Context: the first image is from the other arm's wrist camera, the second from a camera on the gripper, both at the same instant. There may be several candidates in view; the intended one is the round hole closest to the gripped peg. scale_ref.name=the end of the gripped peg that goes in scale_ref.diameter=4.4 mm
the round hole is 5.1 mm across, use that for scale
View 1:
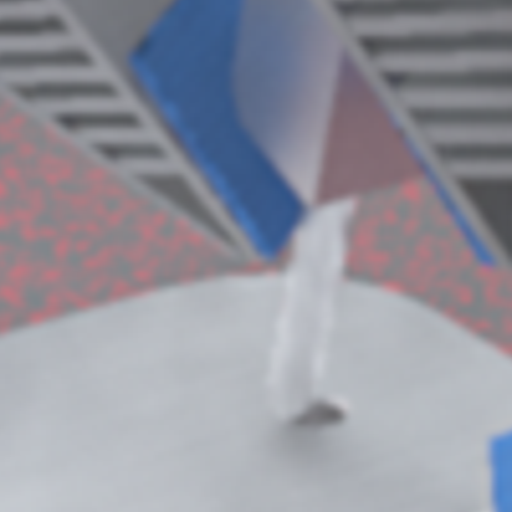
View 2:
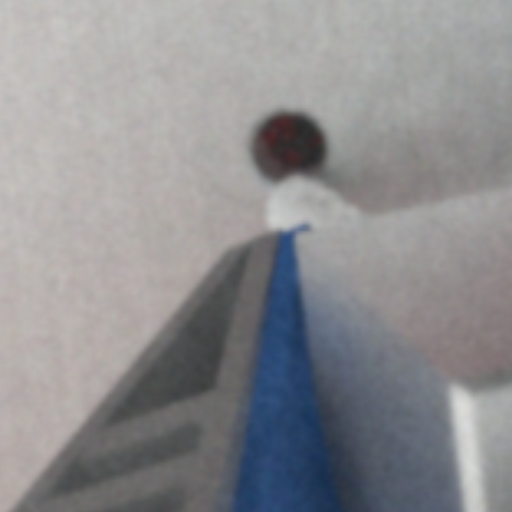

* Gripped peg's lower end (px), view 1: (287,415)
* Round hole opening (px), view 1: (318,411)
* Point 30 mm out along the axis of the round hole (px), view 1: (307,104)
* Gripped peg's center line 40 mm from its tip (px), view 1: (353,72)
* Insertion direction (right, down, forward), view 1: [0.02, 0.93, 0.38]
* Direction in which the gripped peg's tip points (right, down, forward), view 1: [-0.15, 0.76, 0.64]
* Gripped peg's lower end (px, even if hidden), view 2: (290,200)
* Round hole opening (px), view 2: (288,150)
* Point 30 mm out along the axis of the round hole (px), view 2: (213,283)
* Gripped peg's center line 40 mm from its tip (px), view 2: (495,382)
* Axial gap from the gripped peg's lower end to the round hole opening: 0.4 mm
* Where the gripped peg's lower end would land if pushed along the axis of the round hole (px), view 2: (291,198)
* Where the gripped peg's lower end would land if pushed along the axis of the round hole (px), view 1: (287,419)
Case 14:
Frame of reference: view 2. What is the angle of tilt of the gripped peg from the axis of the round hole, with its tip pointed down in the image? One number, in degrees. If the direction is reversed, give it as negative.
1
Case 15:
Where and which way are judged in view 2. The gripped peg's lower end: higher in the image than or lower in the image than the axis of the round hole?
Lower
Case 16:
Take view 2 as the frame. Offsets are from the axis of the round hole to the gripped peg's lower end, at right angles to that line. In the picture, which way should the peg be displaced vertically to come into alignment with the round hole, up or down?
Up
